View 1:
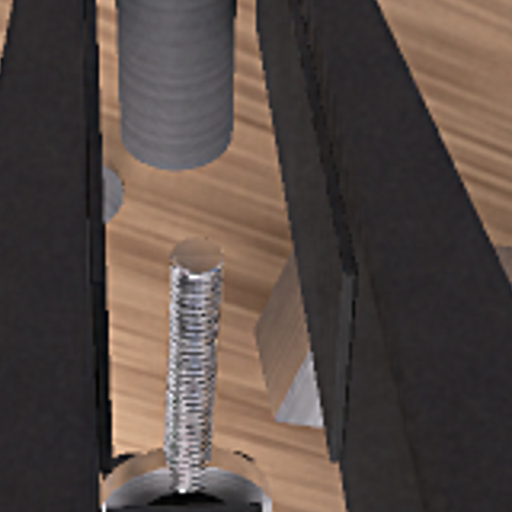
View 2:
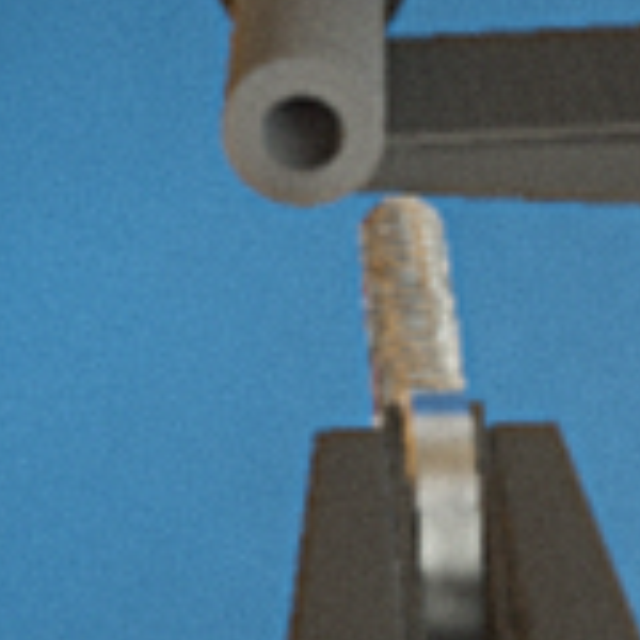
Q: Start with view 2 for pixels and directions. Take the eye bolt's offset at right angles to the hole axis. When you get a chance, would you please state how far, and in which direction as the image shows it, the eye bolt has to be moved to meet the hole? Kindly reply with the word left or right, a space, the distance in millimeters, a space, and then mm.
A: left 4.8 mm
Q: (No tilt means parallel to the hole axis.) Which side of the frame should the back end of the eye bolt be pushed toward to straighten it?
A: Left
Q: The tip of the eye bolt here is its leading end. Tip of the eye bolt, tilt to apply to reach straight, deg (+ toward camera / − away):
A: 2°
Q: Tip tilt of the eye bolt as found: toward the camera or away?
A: As found, the tip is tilted 2° away from the camera.
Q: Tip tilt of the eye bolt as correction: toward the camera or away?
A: As correction, the tip should be tilted 2° toward the camera.
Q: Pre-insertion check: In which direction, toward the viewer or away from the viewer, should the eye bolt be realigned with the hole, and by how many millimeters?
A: Toward the viewer, 1.0 mm
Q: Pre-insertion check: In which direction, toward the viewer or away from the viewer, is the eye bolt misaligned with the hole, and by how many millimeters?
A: Away from the viewer, 1.0 mm
